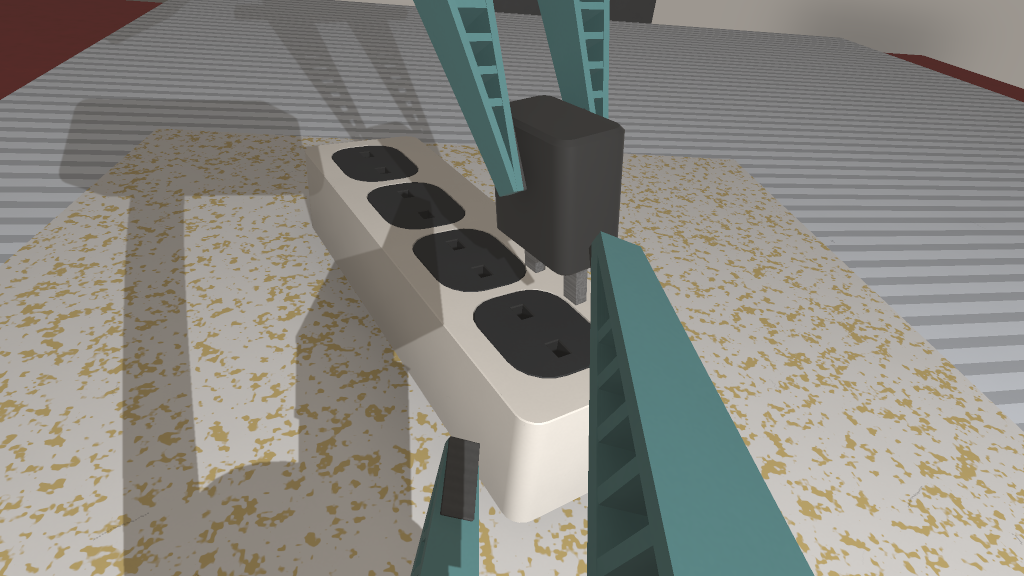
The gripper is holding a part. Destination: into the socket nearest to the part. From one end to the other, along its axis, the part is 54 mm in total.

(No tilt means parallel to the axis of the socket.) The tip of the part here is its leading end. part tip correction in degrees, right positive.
-7
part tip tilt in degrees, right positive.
7
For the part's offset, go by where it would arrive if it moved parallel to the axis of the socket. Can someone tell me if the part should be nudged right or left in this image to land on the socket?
It should be nudged left.
